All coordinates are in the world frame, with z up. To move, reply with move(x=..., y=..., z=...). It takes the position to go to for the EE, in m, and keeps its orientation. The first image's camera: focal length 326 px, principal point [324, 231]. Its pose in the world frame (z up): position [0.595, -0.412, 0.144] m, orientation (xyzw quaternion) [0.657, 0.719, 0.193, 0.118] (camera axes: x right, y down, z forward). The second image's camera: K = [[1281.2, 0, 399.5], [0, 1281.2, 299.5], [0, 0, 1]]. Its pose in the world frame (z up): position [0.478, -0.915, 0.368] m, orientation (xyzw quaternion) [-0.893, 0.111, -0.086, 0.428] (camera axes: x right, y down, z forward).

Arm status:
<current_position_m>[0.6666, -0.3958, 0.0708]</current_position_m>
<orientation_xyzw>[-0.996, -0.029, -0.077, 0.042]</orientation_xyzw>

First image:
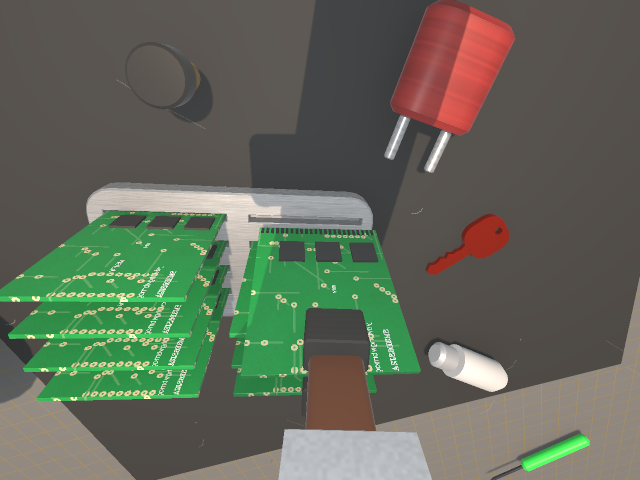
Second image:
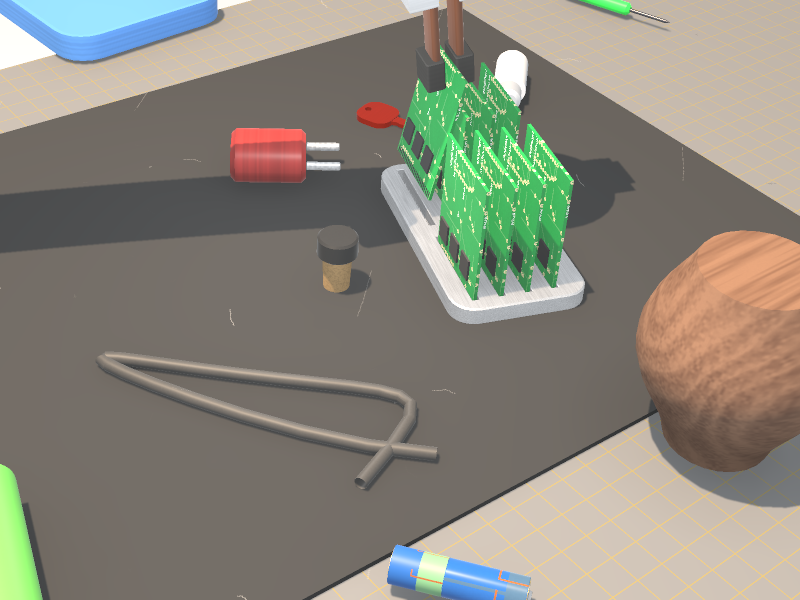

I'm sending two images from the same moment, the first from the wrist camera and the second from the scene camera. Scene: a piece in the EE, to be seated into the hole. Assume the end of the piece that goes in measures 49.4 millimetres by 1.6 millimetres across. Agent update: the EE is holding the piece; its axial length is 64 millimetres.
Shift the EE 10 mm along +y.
move(x=0.6666, y=-0.3858, z=0.0708)
